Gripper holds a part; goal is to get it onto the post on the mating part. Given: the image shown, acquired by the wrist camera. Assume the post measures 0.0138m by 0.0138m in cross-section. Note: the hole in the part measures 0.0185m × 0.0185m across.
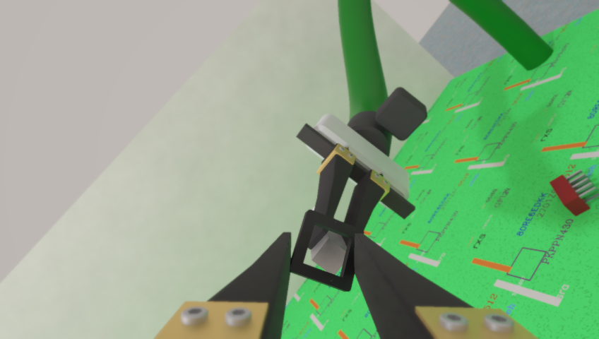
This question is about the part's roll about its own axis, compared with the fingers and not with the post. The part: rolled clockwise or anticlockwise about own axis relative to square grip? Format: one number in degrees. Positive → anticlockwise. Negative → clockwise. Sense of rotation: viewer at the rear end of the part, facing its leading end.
-16
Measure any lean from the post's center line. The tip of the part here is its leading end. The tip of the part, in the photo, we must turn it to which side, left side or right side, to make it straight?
right
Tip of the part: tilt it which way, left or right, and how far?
22° to the right
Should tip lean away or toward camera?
toward
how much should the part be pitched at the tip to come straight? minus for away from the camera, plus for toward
+18°
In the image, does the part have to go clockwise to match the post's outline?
Yes.
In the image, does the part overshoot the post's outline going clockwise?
No.
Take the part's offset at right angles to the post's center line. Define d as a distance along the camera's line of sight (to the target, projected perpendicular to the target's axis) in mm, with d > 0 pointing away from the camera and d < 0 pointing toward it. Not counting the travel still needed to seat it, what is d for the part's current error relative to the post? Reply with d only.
-9
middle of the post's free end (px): (331, 257)
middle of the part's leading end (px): (325, 250)
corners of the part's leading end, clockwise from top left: (305, 210), (360, 232), (346, 292), (286, 271)
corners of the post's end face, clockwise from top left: (328, 238), (350, 255), (333, 276), (311, 260)
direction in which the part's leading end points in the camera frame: [-0.28, 0.33, 0.90]
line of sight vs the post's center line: 17 degrees
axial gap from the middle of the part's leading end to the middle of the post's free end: 17 mm
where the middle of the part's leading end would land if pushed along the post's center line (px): (323, 241)
